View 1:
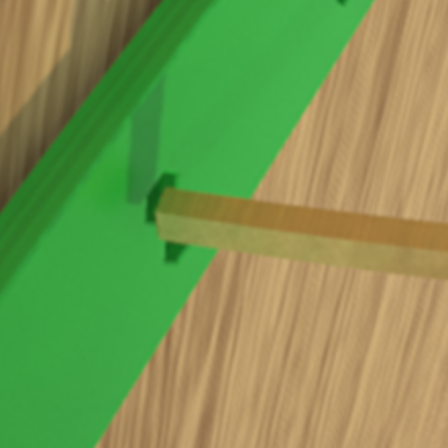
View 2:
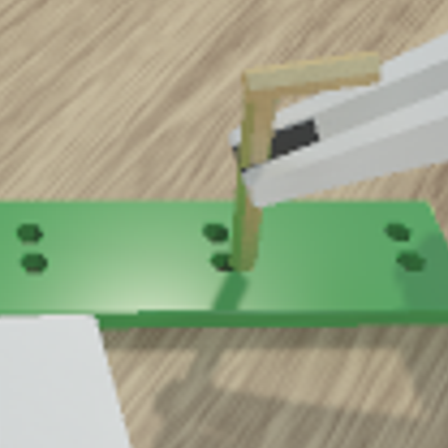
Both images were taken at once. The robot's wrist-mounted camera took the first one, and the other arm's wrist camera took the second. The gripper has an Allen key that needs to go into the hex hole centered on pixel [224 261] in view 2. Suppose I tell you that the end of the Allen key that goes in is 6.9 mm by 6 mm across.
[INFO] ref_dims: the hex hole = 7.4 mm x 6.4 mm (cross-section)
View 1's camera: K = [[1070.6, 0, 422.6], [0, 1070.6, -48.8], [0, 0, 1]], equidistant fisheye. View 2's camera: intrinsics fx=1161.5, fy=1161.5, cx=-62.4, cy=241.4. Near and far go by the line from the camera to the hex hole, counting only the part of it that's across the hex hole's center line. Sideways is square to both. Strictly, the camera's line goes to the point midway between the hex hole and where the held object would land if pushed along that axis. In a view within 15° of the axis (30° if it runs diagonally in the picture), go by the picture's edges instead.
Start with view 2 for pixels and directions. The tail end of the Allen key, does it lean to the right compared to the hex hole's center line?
No
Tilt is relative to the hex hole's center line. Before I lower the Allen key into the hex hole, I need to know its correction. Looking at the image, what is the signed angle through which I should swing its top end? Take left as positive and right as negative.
-7°
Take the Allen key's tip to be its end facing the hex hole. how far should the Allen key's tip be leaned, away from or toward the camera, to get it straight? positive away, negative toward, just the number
-11°
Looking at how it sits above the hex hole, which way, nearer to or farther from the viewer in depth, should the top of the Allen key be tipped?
Away from the viewer
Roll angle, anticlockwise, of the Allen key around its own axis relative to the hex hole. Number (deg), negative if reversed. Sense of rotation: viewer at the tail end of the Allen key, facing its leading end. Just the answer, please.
0
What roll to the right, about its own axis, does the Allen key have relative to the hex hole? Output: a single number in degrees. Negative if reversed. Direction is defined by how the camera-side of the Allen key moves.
0
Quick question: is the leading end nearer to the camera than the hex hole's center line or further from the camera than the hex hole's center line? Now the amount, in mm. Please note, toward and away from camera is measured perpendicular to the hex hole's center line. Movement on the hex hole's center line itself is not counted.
2 mm nearer
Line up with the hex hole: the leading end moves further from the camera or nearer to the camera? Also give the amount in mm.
2 mm further
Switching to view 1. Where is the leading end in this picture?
(166, 213)
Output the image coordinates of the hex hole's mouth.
(162, 198)
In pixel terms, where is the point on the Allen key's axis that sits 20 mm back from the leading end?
(329, 237)
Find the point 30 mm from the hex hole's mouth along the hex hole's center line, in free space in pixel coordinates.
(388, 291)
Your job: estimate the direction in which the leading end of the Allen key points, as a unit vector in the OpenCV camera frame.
[-0.97, -0.05, 0.25]
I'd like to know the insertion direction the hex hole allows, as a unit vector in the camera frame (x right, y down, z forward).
[-0.91, -0.27, 0.30]
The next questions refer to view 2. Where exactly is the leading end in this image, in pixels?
(242, 262)
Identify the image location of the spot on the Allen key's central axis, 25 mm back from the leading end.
(249, 202)
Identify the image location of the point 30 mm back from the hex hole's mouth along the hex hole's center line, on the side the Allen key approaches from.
(253, 175)
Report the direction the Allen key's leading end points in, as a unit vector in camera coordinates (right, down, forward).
[0.15, 0.58, 0.80]
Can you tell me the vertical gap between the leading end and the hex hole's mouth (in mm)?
3
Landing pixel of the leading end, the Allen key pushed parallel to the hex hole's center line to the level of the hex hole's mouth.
(239, 272)
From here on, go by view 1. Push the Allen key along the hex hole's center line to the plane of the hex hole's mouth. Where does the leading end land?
(141, 202)
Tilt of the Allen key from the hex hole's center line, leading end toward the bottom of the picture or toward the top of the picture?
Down
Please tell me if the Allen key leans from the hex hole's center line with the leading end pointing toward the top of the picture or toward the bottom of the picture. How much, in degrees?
13° down
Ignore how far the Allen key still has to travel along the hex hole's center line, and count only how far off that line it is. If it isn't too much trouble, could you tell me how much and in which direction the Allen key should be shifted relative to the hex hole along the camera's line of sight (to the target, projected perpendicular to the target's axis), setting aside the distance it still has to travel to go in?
5 mm away from the camera
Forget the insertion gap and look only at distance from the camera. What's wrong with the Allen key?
Too close to the camera.
